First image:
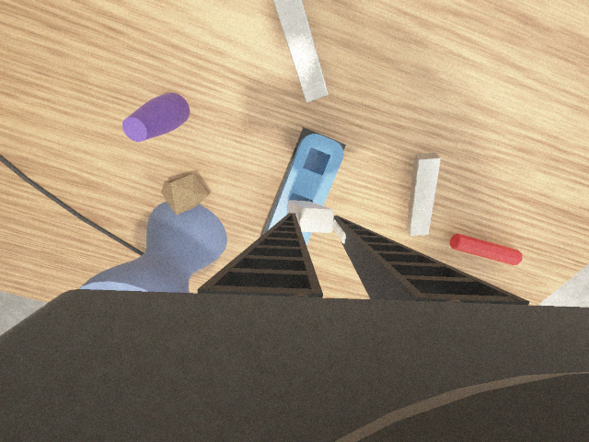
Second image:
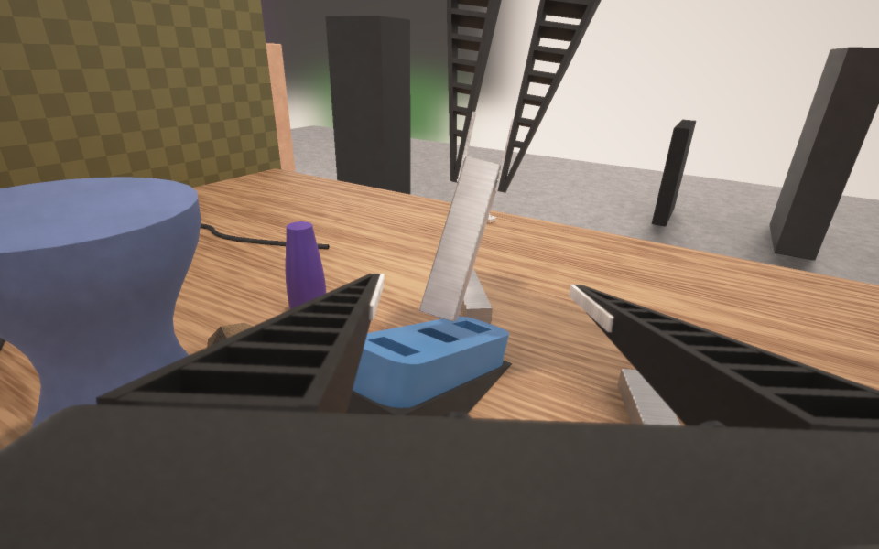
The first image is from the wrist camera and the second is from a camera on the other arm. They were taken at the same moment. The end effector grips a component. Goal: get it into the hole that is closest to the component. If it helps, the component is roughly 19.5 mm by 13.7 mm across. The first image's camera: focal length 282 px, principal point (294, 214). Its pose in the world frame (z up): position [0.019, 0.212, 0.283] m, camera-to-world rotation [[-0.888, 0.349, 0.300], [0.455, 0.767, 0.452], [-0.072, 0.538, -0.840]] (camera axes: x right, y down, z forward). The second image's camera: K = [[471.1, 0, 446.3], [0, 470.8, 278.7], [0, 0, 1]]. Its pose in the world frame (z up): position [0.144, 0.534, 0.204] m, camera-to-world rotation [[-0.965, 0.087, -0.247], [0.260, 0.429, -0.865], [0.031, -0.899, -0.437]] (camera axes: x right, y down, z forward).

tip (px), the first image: (298, 208)
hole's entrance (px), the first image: (299, 204)
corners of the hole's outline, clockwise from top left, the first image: (292, 192), (313, 200), (307, 215), (286, 207)
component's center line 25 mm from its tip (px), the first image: (302, 211)
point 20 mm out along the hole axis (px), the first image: (301, 209)
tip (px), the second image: (438, 315)
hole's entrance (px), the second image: (438, 335)
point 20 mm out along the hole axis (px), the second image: (446, 300)
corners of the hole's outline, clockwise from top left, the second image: (415, 330), (430, 327), (460, 339), (447, 343)
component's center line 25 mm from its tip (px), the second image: (451, 271)
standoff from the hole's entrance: 1.10 cm
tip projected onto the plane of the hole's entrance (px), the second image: (434, 334)
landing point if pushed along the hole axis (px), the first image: (297, 205)

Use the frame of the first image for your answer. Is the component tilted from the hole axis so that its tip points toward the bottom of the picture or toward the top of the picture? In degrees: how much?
8 degrees down

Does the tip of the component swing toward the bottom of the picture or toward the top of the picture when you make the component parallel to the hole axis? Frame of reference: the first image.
up

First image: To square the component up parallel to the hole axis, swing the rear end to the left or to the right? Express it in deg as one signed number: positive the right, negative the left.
-3

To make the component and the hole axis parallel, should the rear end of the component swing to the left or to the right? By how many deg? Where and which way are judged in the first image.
3 degrees left

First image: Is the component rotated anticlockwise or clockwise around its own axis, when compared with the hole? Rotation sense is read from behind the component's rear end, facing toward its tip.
anticlockwise

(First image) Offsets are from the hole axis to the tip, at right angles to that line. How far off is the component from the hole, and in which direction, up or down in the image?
1.5 mm down

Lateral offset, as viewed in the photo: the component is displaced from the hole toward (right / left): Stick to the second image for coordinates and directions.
Left

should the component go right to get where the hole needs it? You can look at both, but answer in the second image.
yes

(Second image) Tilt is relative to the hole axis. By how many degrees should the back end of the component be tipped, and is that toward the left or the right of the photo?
4°, toward the left.

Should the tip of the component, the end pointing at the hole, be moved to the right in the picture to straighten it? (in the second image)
Yes
